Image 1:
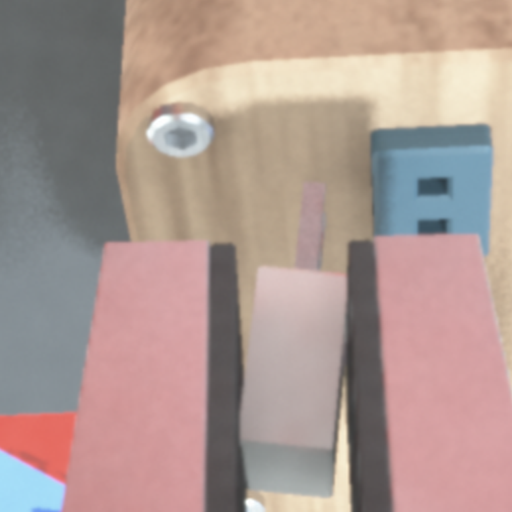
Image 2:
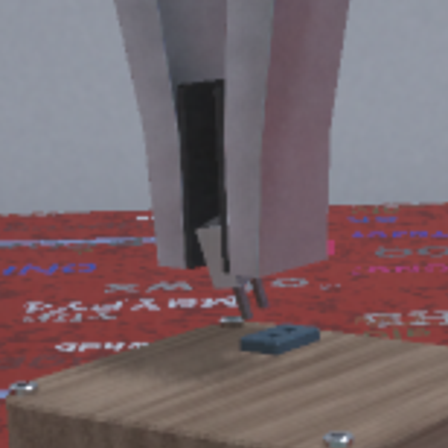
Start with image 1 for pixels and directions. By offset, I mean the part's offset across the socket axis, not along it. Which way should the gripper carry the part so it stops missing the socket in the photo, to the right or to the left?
It should carry it to the right.

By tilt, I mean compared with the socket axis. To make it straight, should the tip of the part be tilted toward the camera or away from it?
The tip should be tilted 13° away from the camera.

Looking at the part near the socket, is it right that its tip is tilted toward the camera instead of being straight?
Yes

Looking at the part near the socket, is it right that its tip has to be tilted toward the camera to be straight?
No

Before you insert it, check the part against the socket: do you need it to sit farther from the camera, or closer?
Farther

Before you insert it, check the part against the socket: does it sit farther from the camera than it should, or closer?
Closer

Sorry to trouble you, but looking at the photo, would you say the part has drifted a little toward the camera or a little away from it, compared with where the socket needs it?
toward

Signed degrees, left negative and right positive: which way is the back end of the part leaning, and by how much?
-8°

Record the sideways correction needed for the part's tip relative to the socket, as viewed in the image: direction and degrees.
Left, 8°
